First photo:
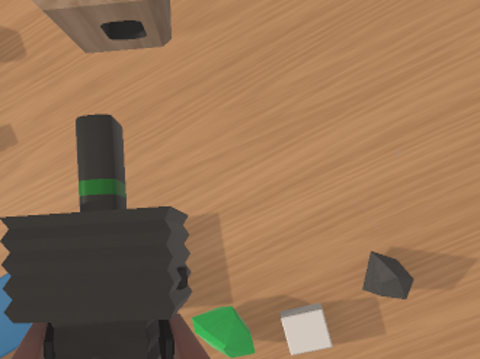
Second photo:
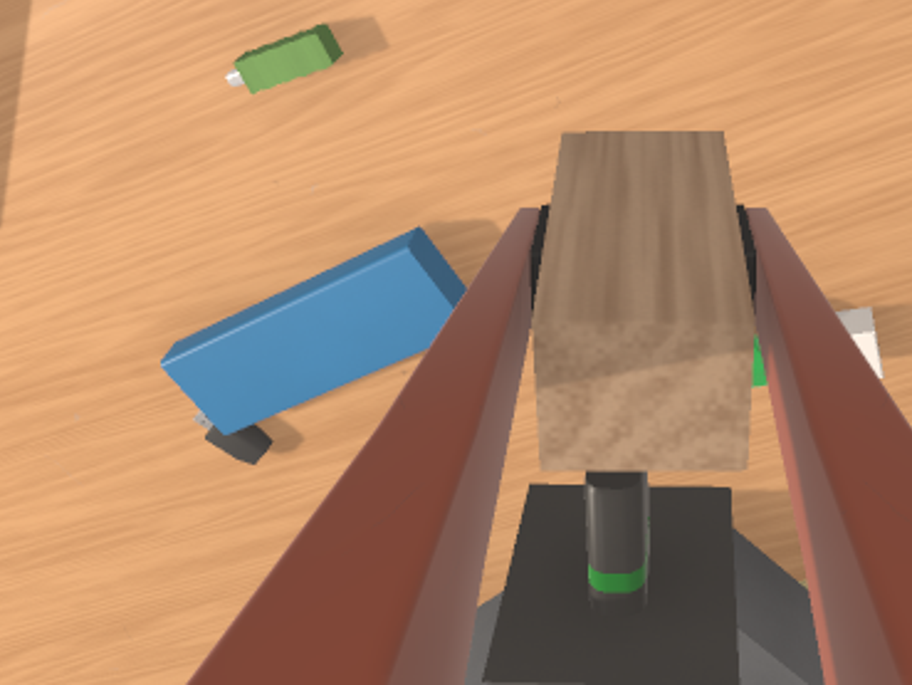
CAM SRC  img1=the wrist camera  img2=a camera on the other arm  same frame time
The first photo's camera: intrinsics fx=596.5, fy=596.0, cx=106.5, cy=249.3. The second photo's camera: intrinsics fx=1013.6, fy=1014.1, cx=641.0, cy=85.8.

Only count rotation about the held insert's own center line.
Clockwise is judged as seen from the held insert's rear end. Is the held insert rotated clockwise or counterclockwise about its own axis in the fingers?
Counterclockwise

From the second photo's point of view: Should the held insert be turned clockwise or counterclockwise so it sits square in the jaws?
Counterclockwise

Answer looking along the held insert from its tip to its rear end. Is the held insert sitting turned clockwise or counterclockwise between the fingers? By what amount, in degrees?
13° clockwise
